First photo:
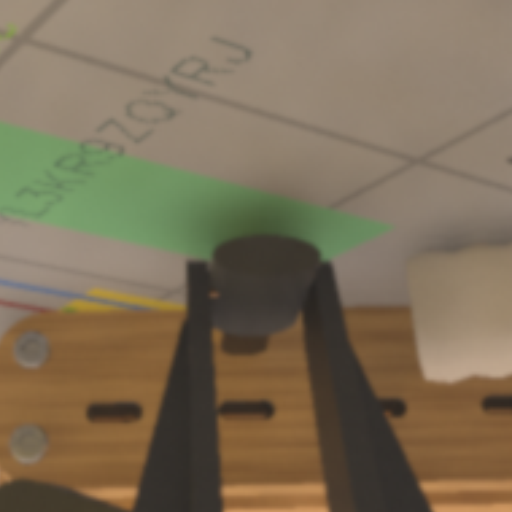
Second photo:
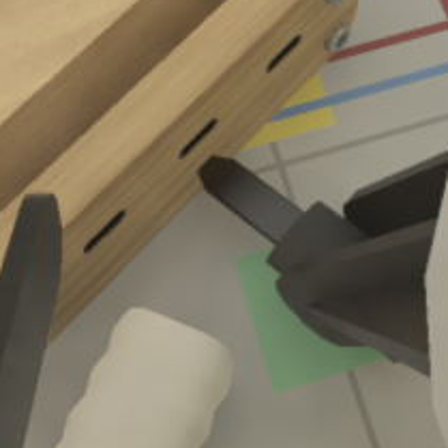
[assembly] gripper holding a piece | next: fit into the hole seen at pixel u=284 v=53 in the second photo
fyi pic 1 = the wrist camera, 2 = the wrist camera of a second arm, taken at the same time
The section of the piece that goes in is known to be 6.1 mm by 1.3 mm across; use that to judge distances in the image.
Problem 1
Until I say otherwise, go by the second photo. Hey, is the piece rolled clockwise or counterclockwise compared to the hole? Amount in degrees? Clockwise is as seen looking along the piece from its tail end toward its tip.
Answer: 1° clockwise
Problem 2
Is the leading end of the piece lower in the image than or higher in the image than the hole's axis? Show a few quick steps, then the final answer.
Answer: Tip at x=205, y=163, hole at x=284, y=53
Gap along the axis ≈ 0.2 mm
Pushed straight in, it lands at x=204, y=162
Its miss has a component of 135.5 px down in the image
Scale that way ≈ 7.35 px/mm
Offset = 135.5 / 7.35 = 18.4 mm
So: Lower
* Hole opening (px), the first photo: x=114, y=412
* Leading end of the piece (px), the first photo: x=241, y=353
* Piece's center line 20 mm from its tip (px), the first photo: x=253, y=306
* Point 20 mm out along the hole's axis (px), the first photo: x=111, y=369
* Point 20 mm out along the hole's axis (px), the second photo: x=399, y=137
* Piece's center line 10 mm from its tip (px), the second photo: x=260, y=205
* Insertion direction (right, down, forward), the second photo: [-0.76, -0.54, 0.35]
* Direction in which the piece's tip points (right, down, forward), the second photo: [-0.77, -0.53, 0.36]
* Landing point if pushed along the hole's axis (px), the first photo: x=241, y=353
